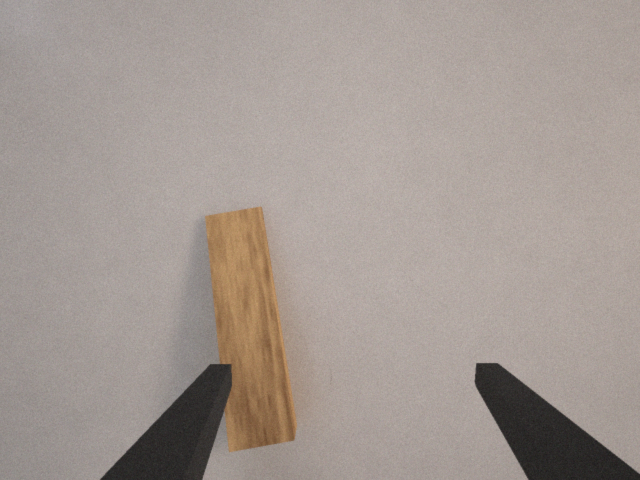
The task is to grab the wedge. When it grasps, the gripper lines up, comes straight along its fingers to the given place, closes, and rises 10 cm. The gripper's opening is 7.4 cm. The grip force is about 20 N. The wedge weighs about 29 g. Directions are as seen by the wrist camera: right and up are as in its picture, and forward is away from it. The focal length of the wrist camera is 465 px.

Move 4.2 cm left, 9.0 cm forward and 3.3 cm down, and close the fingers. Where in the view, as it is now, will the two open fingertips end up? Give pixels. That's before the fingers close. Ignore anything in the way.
(181, 388) and (329, 387)

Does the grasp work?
Yes

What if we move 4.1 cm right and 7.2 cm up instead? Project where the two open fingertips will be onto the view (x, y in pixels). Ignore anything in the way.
(365, 136) and (608, 135)

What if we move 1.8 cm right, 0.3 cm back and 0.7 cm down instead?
(291, 399) and (541, 398)

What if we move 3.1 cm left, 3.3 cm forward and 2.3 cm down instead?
(164, 409) and (362, 408)
